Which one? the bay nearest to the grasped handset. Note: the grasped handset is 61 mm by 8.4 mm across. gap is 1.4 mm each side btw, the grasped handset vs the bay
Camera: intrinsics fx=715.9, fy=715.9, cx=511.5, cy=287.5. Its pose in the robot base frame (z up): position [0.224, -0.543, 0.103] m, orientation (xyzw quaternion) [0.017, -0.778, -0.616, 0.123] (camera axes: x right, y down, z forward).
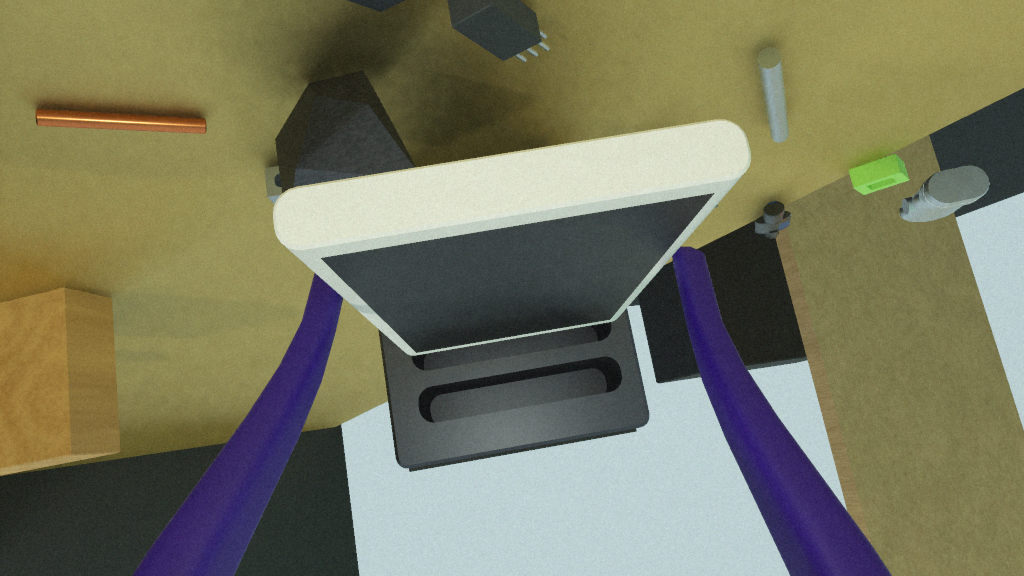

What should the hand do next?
It's lined up and straight, so guide it straight in.

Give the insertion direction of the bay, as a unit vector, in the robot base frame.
[-0.18, 0.98, 0.00]

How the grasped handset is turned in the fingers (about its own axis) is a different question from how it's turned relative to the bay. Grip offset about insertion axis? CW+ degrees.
-10°

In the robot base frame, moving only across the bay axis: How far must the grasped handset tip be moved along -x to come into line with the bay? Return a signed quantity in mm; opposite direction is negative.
0.3

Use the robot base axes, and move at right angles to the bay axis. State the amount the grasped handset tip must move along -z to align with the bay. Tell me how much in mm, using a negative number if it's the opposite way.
0.3

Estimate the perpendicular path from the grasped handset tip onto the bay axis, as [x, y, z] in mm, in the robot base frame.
[-0.3, -0.1, -0.3]

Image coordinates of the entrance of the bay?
(511, 338)

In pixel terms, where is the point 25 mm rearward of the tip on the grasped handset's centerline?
(511, 307)

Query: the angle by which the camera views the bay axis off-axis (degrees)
8

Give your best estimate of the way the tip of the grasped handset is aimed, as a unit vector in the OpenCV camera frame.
[-0.01, 0.21, 0.98]

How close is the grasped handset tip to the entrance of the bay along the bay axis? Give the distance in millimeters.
Can't tell exactly from nearly end-on: probably 12 to 35 mm. A side view would settle it.

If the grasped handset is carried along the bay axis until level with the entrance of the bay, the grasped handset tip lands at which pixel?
(510, 339)
